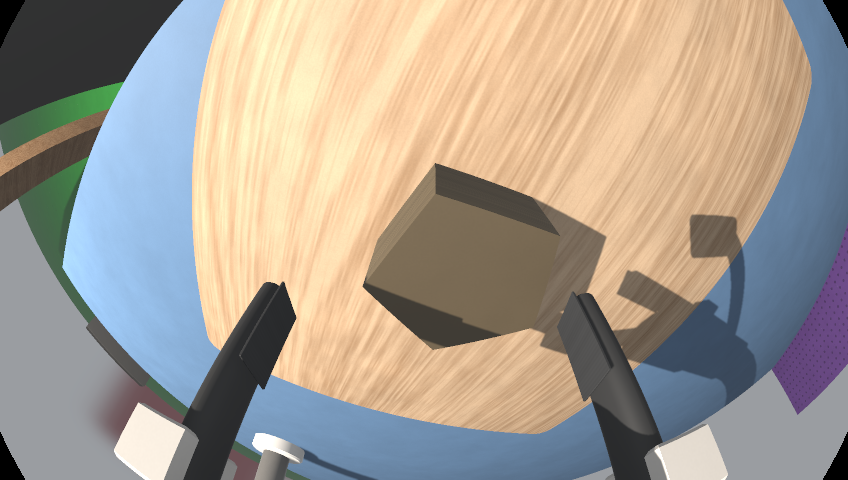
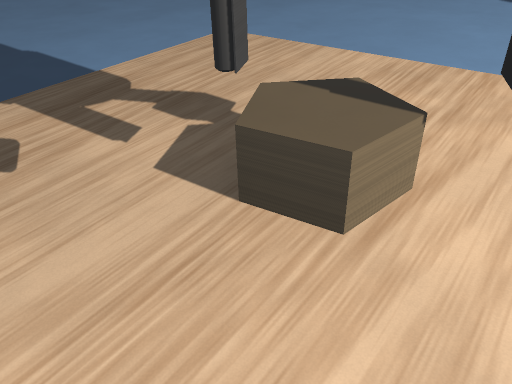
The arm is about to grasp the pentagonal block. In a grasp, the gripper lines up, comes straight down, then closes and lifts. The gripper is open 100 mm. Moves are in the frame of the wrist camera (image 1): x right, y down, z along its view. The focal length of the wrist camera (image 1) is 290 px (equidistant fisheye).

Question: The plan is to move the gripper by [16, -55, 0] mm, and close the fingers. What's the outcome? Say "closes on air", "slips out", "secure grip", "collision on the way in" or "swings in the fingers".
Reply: closes on air

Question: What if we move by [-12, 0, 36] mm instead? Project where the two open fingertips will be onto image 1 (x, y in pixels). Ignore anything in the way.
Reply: [300, 284] and [506, 293]

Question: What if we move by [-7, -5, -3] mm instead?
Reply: [270, 288] and [551, 300]
